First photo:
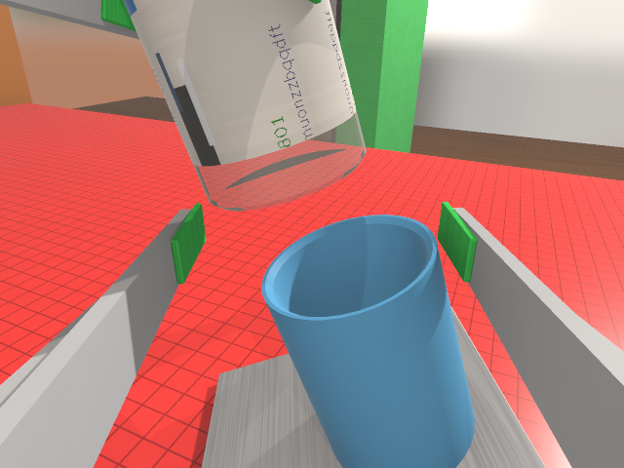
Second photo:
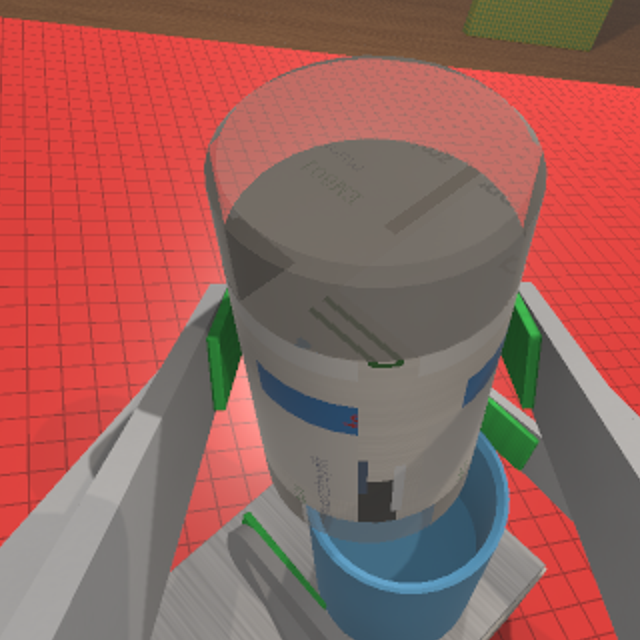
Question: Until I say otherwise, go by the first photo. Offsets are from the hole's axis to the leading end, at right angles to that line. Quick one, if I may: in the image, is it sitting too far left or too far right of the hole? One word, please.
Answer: left
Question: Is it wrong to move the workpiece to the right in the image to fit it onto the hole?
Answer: No
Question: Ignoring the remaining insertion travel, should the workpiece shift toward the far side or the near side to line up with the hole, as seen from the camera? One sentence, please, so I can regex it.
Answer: It should shift toward the near side.
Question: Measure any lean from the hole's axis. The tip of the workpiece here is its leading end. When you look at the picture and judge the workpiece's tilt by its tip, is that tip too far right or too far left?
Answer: The tip is too far left.
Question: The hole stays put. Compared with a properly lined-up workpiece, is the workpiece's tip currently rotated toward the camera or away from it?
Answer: The tip is rotated 2° toward the camera.
